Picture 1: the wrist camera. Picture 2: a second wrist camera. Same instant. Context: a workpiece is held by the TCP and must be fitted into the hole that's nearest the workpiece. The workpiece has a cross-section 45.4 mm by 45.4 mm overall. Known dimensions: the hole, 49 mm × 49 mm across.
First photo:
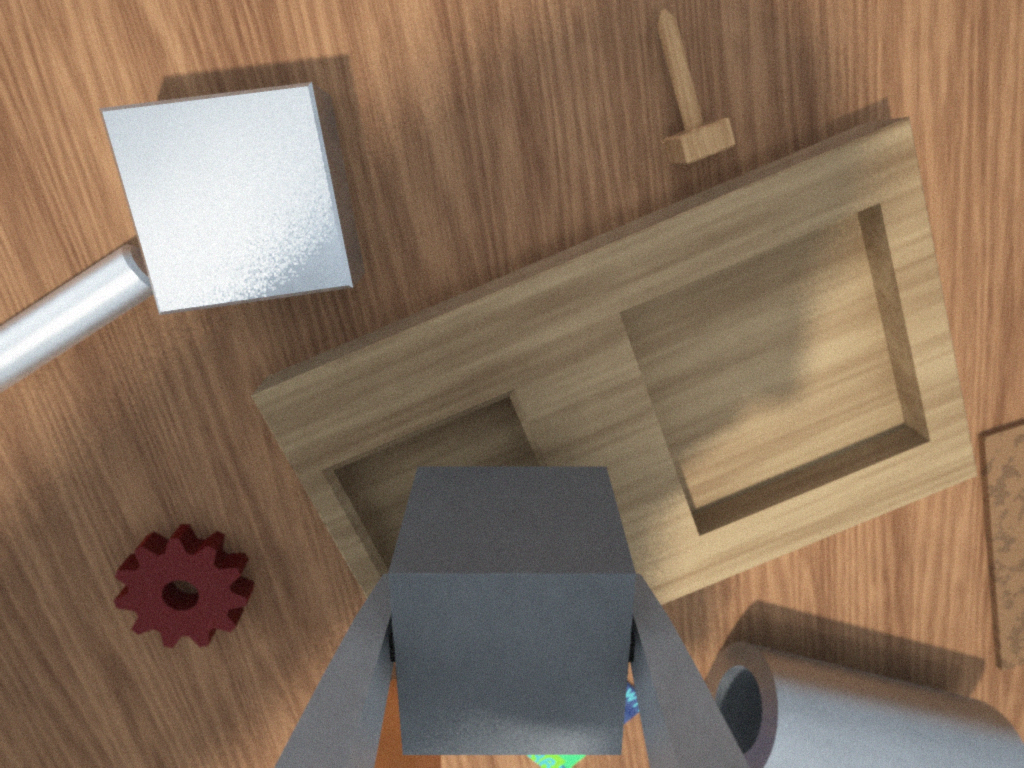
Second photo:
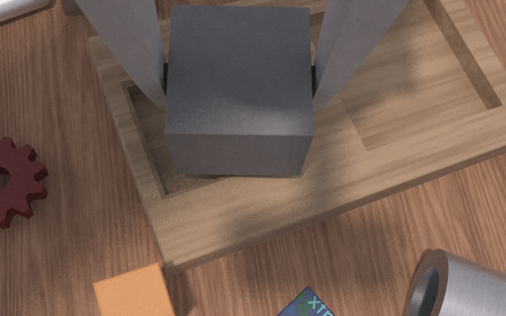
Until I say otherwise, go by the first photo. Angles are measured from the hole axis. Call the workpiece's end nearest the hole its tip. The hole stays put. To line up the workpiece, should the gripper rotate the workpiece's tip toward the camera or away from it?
Rotate the tip 3° away from the camera.
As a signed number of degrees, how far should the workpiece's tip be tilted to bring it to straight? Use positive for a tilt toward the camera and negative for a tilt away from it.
-3°
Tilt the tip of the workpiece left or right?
Left
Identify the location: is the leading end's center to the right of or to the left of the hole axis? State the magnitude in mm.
12.5 mm right
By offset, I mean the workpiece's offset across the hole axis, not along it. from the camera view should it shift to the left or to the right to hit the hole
to the left
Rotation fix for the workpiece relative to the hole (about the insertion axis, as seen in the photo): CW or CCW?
CCW
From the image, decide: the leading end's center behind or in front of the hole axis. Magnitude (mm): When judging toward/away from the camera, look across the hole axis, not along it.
5.0 mm behind
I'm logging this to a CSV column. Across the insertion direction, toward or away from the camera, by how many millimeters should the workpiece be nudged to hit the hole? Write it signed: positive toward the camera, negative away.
5.0
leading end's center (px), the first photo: [511, 545]
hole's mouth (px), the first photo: [459, 515]
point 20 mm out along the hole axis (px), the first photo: [461, 556]
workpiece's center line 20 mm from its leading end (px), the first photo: [511, 598]
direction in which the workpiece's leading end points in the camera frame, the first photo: [0.00, -0.36, 0.93]
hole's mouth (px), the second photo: [204, 119]
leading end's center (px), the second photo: [239, 118]
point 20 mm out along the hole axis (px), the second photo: [207, 95]
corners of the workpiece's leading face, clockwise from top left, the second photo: [182, 64], [297, 66], [299, 175], [177, 174]
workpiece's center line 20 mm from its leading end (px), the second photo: [239, 96]
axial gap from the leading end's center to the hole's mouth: 10.4 mm
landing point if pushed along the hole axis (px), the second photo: [236, 129]
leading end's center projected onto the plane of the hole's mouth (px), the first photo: [508, 525]
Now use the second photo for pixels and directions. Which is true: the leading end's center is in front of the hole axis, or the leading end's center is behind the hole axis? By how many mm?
2.0 mm in front
